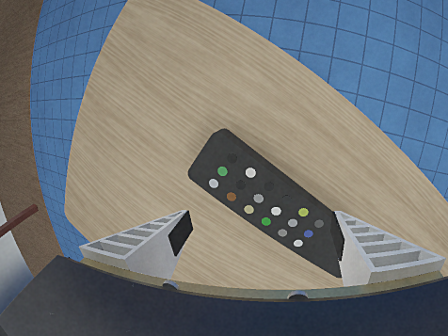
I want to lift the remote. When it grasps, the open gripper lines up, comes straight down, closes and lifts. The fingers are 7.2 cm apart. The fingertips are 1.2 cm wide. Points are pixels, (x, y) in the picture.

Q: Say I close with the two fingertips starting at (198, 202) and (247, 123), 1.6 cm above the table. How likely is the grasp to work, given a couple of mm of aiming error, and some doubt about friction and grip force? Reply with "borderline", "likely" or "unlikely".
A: borderline
